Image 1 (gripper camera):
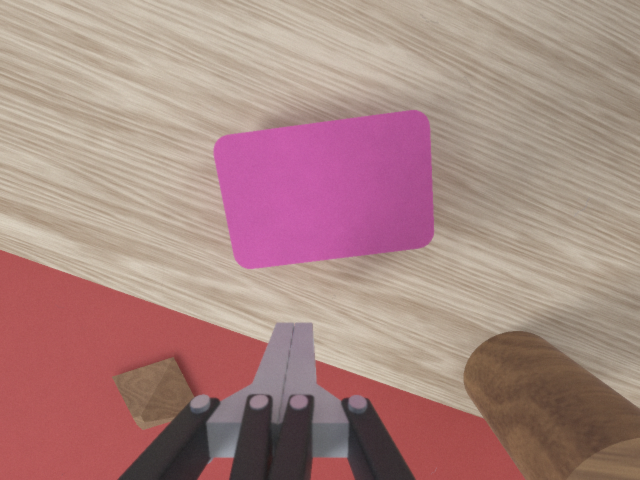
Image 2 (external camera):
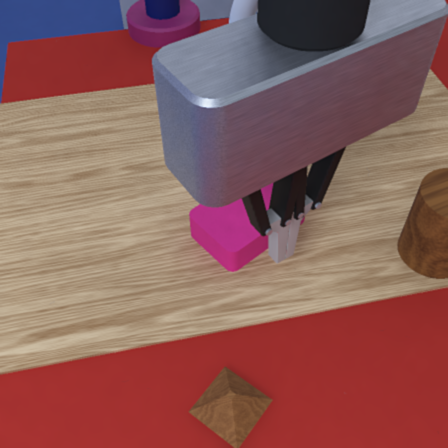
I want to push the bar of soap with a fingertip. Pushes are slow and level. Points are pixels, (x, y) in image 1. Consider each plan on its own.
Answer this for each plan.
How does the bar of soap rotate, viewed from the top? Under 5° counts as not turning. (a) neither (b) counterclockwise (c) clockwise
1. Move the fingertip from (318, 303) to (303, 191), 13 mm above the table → c
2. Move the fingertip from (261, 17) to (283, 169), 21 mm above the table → b
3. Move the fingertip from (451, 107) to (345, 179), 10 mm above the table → a
